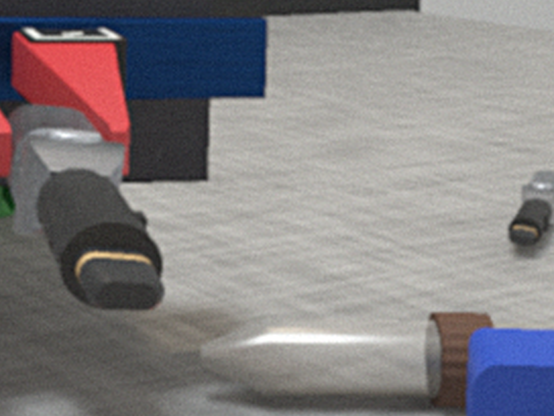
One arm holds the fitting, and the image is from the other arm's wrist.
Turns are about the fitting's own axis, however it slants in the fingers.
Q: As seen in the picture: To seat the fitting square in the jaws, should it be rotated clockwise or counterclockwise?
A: Counterclockwise

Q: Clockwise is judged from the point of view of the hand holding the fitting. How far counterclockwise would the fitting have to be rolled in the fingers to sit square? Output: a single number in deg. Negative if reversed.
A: -6
